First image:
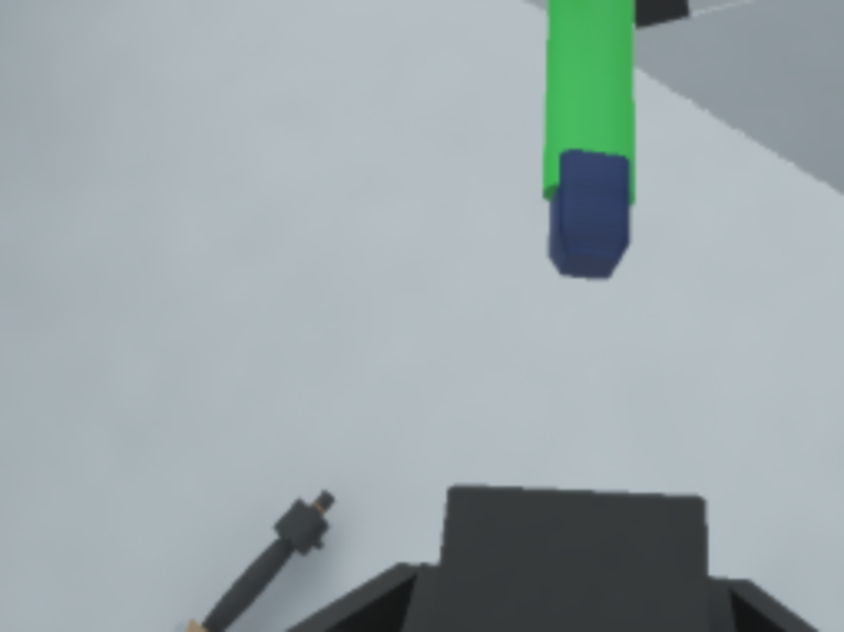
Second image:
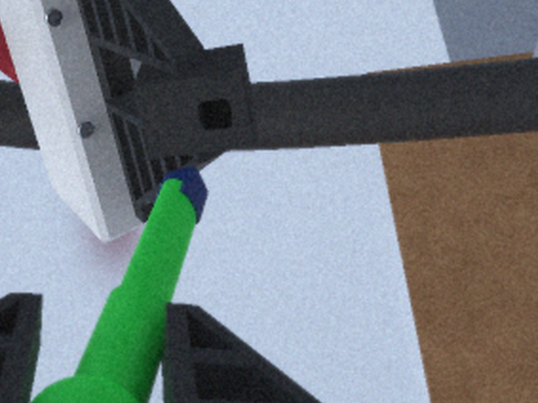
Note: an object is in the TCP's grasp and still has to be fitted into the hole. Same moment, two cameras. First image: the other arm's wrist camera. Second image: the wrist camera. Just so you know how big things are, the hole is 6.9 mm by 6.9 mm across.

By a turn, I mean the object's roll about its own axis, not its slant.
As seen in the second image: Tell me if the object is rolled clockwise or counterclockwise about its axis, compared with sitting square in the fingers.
counterclockwise

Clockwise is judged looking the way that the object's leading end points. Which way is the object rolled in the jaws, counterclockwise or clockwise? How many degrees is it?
30 degrees counterclockwise

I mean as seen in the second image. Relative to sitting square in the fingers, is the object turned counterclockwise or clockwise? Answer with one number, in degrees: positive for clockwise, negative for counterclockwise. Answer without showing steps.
-30

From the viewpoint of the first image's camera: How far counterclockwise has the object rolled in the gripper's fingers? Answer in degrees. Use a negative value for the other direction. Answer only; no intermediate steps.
-30
